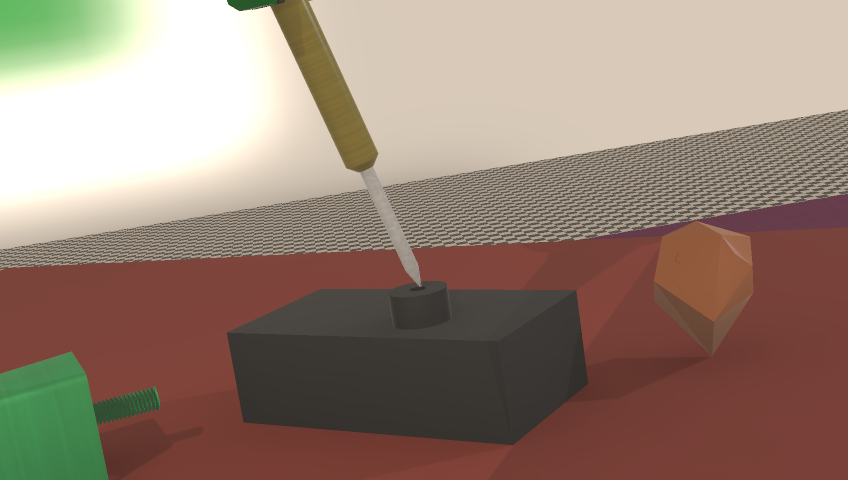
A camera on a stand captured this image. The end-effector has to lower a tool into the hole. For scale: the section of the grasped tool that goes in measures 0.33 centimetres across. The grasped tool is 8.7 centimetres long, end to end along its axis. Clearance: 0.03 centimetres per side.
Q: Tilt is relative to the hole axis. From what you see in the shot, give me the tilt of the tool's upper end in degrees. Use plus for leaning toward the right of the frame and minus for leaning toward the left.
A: -15°
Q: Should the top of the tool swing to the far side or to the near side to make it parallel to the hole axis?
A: far side
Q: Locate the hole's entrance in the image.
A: x=417, y=288
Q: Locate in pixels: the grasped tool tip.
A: x=420, y=286
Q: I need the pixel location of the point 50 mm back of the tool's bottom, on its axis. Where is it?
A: x=330, y=93
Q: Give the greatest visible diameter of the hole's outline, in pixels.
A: 17 px
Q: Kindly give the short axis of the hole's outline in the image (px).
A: 4 px
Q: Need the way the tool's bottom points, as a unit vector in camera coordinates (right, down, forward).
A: [0.40, 0.88, 0.25]
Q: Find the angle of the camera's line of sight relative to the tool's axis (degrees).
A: 74 degrees
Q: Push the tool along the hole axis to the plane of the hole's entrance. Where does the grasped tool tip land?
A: x=420, y=289
